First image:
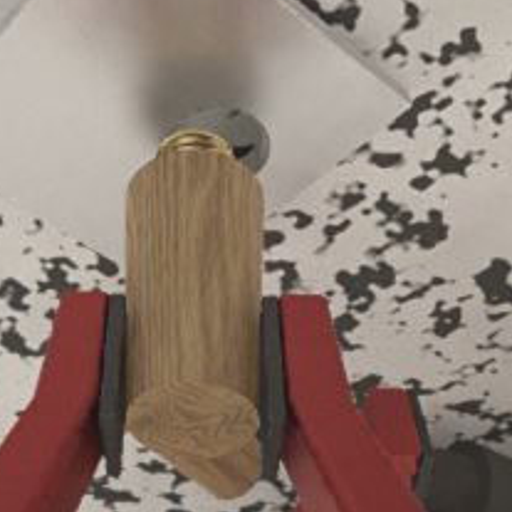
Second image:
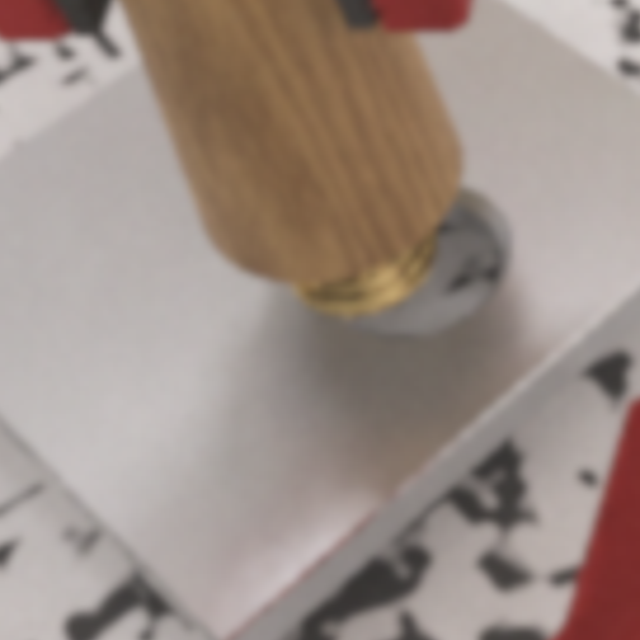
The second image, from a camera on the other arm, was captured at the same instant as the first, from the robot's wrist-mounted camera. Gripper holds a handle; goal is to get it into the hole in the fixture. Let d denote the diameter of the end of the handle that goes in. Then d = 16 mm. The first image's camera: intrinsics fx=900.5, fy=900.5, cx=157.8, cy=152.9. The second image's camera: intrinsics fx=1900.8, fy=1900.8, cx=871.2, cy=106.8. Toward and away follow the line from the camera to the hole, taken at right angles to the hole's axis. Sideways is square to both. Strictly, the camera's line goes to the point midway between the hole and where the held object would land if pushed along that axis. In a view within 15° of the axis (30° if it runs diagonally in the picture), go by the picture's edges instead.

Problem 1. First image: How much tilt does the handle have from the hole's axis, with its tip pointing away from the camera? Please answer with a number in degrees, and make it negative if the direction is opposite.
0
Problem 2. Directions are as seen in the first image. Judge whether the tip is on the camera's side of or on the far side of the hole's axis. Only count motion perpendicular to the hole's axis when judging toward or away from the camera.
far side
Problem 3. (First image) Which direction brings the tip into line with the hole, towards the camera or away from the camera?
towards
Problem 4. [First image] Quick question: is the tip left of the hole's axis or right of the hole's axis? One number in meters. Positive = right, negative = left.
-0.005
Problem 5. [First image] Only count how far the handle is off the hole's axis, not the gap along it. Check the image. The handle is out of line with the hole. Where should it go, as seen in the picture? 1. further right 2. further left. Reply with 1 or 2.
1
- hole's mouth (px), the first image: (218, 148)
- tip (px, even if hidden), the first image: (194, 158)
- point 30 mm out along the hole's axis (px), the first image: (221, 257)
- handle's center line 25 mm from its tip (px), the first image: (193, 248)
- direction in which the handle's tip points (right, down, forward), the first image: [0.04, -0.63, 0.77]
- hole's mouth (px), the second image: (415, 257)
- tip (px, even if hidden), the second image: (364, 258)
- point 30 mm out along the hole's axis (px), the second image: (344, 63)
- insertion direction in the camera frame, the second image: [0.04, 0.66, 0.75]
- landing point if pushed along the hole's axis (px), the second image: (368, 268)
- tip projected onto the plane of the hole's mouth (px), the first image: (194, 152)
